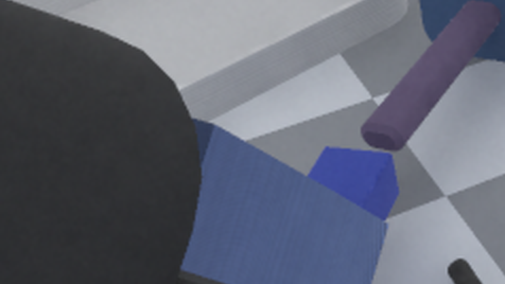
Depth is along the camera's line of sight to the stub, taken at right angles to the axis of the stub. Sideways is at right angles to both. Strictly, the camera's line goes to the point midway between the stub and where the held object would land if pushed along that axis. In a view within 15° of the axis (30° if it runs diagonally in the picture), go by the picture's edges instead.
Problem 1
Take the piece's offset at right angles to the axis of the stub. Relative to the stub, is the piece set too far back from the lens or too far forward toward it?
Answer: Too far back from the lens, 2.2 mm.
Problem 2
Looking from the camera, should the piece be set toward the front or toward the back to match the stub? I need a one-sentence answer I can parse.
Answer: It should be set toward the front.
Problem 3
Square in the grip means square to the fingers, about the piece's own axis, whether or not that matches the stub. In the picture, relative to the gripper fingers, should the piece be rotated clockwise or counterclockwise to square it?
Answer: It should be rotated clockwise.
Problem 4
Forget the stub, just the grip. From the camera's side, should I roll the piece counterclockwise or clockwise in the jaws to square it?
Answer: clockwise
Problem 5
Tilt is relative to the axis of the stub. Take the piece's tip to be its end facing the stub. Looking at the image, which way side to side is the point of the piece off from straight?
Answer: Left
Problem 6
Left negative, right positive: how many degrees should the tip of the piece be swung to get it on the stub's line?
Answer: 7.2°
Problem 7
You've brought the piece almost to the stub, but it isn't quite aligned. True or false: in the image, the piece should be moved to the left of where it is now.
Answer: True
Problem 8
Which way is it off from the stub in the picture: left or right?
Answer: Right
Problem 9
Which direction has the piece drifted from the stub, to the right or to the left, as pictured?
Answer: It has drifted to the right.
